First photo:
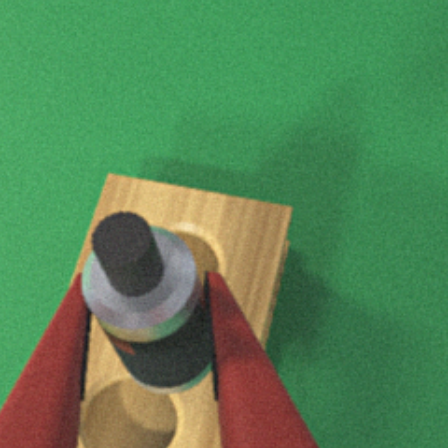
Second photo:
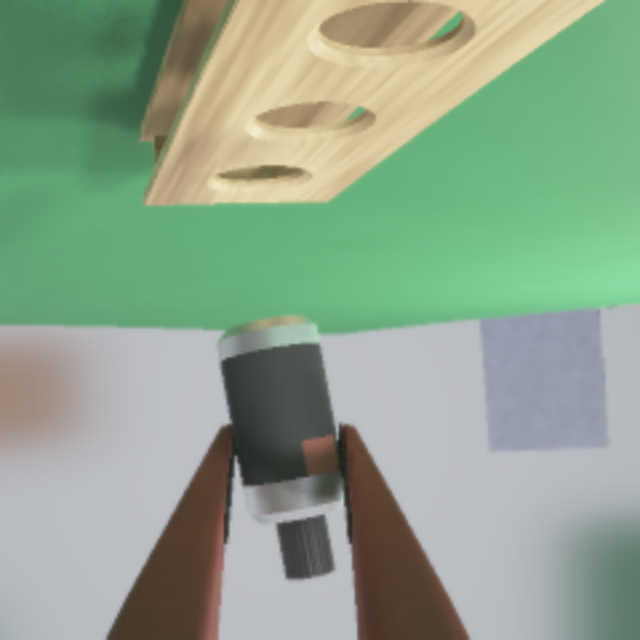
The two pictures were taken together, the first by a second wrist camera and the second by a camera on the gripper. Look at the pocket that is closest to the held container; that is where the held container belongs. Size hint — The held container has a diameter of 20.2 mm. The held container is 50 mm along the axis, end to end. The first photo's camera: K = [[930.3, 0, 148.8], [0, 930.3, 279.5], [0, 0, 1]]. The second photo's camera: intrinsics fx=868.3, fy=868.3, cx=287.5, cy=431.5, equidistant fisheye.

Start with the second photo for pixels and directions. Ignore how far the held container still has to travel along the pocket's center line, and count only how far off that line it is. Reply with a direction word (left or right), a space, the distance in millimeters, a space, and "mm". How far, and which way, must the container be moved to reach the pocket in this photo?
right 13 mm
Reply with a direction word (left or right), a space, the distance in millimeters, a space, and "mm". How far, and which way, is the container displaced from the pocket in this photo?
left 13 mm
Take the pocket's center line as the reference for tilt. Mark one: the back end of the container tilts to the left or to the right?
right
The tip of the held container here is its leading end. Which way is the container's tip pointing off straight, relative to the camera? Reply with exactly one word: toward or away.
away
